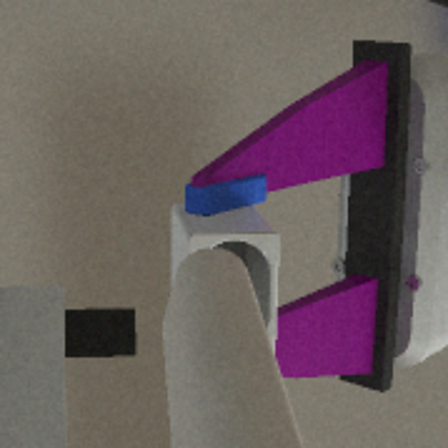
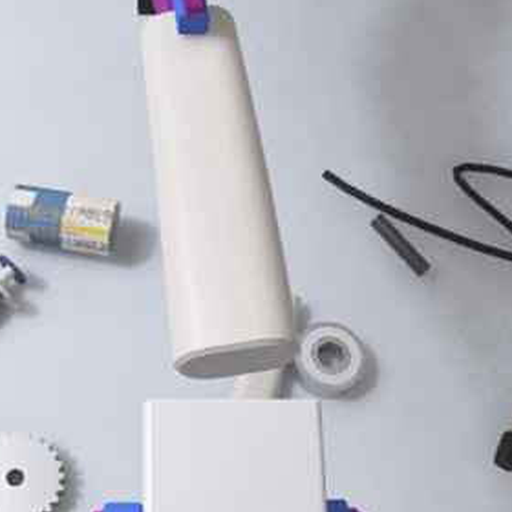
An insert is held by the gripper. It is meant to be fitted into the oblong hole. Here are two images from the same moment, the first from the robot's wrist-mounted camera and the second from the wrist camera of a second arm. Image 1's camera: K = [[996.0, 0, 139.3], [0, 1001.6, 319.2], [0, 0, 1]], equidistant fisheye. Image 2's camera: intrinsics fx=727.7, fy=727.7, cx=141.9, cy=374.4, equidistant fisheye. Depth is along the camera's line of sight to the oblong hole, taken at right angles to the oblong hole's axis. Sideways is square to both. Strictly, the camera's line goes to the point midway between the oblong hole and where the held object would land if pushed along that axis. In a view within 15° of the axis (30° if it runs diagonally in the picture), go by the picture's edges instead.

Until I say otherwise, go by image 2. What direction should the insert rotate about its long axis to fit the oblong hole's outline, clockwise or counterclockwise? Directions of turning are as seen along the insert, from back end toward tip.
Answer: Counterclockwise

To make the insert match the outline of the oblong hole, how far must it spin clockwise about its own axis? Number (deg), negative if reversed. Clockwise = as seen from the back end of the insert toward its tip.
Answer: -14

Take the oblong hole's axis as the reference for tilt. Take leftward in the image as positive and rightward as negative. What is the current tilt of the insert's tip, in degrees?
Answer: -5°

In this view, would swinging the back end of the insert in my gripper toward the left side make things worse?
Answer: Yes

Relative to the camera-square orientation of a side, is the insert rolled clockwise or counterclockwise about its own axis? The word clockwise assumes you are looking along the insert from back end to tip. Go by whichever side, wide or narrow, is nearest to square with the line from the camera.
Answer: Clockwise

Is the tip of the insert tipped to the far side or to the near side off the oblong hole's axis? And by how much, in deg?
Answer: Near side, 3°

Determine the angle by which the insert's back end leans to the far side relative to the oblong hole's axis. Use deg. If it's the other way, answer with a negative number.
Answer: 3

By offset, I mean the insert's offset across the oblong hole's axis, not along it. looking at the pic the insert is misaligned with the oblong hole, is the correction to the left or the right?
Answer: to the left

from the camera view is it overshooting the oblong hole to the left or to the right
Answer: to the right

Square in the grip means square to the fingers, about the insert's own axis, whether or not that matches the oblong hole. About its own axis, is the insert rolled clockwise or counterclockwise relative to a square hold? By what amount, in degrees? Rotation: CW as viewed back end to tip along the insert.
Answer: Clockwise, 14°

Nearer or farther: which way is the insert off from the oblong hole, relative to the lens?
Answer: Farther

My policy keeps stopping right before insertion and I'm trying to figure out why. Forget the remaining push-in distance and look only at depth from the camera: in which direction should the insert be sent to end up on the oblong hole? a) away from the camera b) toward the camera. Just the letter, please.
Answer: b
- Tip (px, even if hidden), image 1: [205, 303]
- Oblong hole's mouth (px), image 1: [232, 299]
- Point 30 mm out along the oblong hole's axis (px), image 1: [260, 348]
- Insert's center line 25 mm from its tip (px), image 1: [215, 356]
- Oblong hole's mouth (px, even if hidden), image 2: [227, 414]
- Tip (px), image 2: [237, 363]
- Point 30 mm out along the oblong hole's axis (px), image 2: [221, 256]
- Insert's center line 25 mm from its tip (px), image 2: [222, 248]
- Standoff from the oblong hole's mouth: 11.8 mm
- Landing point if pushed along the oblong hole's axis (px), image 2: [240, 424]
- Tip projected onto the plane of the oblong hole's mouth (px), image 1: [197, 285]
